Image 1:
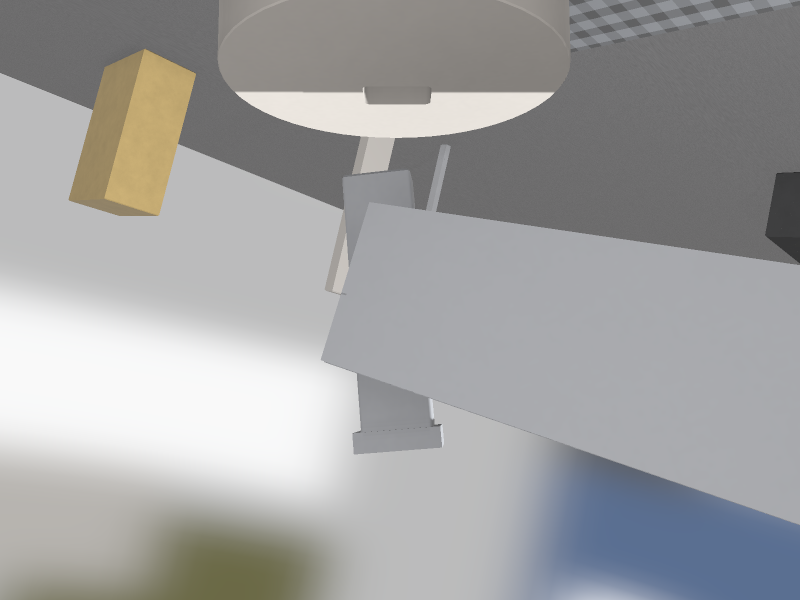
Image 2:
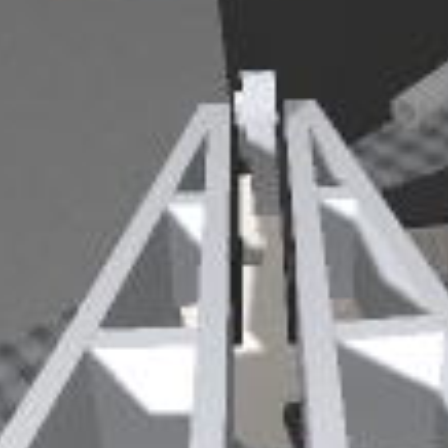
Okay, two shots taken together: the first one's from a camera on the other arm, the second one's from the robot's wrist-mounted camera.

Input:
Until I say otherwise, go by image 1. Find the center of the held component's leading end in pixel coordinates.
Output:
(378, 177)

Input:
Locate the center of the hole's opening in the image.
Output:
(397, 95)

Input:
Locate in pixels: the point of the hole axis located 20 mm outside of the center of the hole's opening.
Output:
(397, 273)

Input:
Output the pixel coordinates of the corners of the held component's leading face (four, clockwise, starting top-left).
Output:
(341, 174), (409, 166), (412, 180), (348, 187)

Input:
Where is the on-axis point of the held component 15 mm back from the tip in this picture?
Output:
(389, 319)

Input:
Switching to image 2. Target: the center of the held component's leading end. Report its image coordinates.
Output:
(266, 200)

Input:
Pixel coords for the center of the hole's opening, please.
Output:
(250, 247)

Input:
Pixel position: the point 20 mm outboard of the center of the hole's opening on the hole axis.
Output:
(239, 172)

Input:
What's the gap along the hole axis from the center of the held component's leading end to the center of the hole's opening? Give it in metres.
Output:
0.010 m

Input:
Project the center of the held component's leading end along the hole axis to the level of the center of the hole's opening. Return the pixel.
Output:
(271, 238)

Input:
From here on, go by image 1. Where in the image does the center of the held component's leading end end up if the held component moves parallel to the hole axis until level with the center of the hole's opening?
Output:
(378, 82)

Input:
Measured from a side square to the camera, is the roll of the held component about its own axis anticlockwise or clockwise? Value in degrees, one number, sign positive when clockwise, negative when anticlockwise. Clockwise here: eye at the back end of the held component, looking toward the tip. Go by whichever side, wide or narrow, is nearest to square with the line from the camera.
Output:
-6

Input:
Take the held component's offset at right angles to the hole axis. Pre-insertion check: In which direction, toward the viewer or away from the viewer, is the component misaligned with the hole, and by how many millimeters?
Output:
Toward the viewer, 4 mm

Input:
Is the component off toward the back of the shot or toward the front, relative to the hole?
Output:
Toward the front

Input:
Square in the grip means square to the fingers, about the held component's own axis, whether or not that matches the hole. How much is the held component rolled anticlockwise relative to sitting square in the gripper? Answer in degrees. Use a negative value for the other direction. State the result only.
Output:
0

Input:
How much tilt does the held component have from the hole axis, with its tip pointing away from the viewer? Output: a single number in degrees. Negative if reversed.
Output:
3

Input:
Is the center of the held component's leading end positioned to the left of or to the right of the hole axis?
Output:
left

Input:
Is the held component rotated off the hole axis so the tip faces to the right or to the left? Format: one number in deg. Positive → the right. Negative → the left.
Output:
-5

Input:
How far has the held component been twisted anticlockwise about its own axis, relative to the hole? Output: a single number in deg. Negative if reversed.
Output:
6
